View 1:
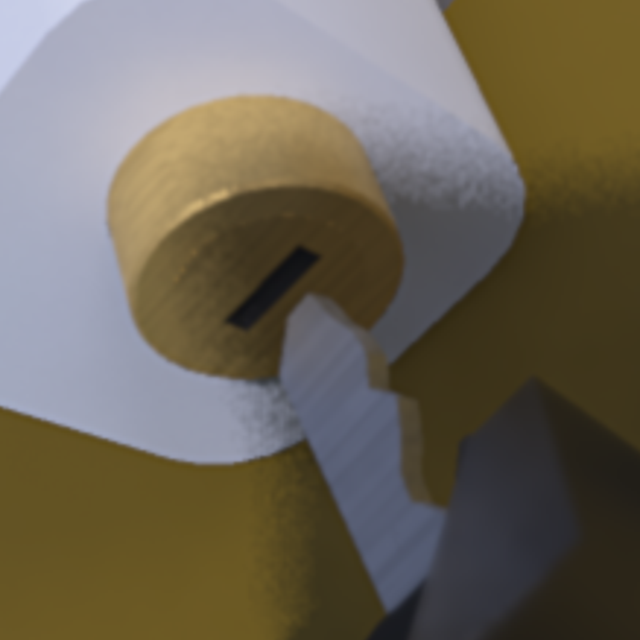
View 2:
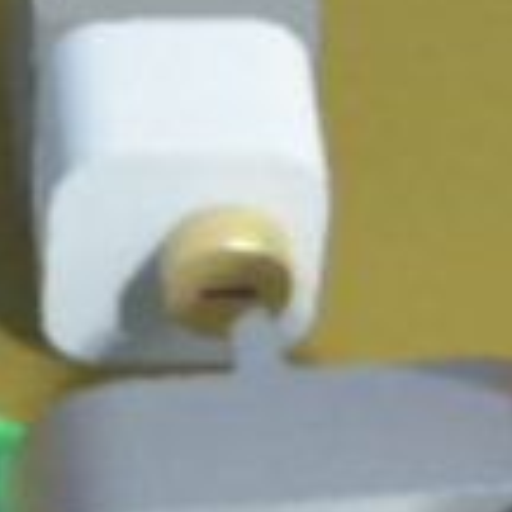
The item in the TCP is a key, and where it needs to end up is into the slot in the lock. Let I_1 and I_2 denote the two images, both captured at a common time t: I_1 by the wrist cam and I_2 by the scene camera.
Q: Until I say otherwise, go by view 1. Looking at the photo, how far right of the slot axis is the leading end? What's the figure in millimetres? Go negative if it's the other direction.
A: 2.1

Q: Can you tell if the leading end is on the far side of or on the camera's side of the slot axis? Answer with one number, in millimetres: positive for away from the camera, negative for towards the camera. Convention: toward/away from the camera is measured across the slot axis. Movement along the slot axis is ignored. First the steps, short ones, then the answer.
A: View 1: leading end at (309, 307), slot at (272, 289)
View 2: leading end at (256, 312), slot at (228, 293)
Let g be the gap along the axis, d the offset away from view 1's camera, and s the offset to the right in view 1
s ≈ 2.1 mm
In view 1 it looks 2.0 mm out along the axis: 0.73 g + 0.69 d - 0.01 s = 2.0
In view 2 it looks 3.9 mm across the axis (right is positive): -0.74 d + 0.68 s = 3.9
Solving: g = 5.9 mm, d = -3.3 mm
Final answer: -3.3

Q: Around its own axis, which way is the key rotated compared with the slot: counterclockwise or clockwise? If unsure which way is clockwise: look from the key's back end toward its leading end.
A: counterclockwise

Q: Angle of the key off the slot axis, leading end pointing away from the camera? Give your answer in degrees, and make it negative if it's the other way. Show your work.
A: If it were straight, the key would be seen about 48° from end-on
It's seen about 53° from end-on
Its back end leans 53 - 48 = 5° away from the camera, so its leading end points towards the camera
Final answer: -5
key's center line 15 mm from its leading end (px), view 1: (388, 471)
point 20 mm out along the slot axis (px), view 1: (340, 495)
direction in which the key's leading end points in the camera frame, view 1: [-0.43, -0.79, 0.43]
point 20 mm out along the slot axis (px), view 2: (240, 382)
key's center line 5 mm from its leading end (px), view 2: (259, 337)
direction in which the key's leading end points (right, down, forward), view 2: [-0.07, -0.87, 0.50]
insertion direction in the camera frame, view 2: [-0.05, -0.80, 0.60]
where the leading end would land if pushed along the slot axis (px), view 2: (252, 287)
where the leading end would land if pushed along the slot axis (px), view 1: (289, 251)

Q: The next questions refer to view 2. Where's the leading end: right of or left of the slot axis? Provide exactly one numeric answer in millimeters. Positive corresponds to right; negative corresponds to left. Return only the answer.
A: 3.9

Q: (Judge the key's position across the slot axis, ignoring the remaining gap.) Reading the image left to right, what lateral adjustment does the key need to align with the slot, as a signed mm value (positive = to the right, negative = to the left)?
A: -3.9 mm
